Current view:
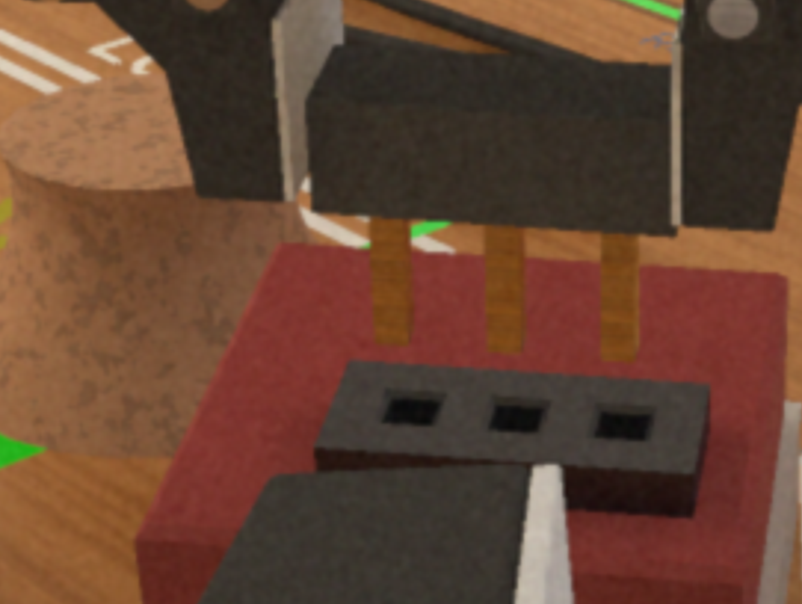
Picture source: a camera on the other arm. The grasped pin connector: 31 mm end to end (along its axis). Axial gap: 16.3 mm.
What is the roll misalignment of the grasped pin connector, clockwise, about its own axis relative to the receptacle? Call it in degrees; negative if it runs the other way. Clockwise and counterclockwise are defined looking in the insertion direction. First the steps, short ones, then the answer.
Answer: Across its leading end, its midline runs from [378, 335] to [636, 353]
Matched to the receptacle, that would run from [378, 335] to [636, 353]
So it's rolled about 0°
Final answer: 0
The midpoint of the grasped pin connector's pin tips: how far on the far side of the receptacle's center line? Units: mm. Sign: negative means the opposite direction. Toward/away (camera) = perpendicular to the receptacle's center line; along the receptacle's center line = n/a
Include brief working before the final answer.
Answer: Leading end at [506, 344], receptacle at [515, 414]
Gap along the axis ≈ 16.3 mm
Pushed straight in, it lands at [510, 471]
Its miss has a component of 56.7 px closer to the camera
Scale that way ≈ 5.1 px/mm
Offset = 56.7 / 5.1 = 11.1 mm
Final answer: -11.1
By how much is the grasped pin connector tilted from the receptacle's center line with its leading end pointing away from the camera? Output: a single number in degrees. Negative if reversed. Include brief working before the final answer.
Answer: If it were straight, the grasped pin connector would be seen about 58° from end-on
It's seen about 58° from end-on
Its rear end leans 58 - 58 = 0°
Final answer: 0
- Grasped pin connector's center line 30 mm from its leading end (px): [501, 87]
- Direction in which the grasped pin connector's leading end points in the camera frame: [-0.01, 0.86, 0.51]
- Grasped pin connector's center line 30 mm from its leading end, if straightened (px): [498, 88]
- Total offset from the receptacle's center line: 11.1 mm
